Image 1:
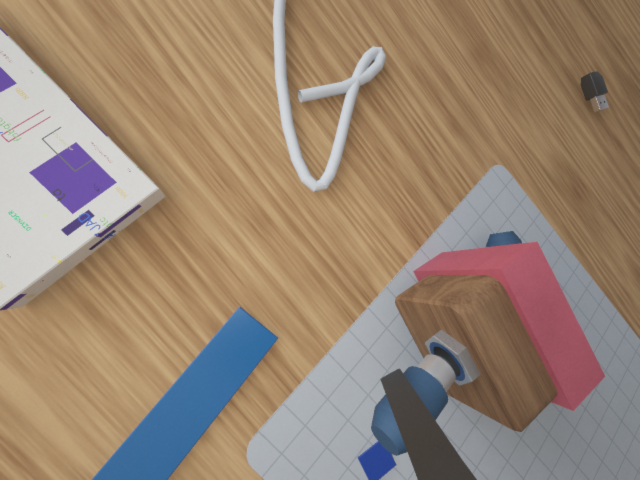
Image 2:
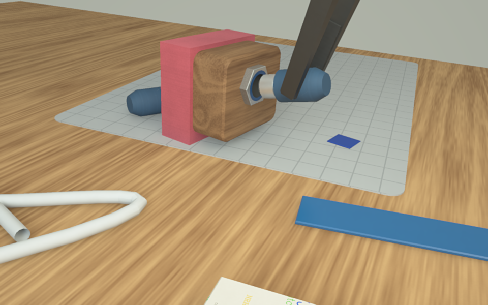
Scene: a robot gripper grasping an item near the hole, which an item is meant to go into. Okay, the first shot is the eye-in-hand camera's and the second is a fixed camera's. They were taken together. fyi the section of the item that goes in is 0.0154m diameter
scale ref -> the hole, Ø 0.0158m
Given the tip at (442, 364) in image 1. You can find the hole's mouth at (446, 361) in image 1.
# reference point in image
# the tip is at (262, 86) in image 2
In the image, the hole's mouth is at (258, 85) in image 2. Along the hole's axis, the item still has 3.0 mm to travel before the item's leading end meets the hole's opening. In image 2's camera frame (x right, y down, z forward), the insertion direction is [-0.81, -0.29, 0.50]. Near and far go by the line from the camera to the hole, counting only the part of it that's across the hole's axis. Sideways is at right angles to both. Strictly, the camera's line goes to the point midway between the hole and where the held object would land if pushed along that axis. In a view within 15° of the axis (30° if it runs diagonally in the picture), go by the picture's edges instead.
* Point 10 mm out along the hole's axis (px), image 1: (431, 373)
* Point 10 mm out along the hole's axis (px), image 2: (271, 89)
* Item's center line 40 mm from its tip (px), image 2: (319, 84)
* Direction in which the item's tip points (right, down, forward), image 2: [-0.83, -0.05, 0.56]
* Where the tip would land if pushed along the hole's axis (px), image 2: (258, 85)
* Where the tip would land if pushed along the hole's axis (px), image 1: (446, 361)
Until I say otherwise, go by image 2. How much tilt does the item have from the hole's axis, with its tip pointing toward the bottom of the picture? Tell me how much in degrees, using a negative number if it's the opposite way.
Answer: 14
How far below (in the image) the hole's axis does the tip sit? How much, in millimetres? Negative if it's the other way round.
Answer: -0.1
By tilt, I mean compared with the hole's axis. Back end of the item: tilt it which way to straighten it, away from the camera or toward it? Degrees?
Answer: Away from the camera, 2°
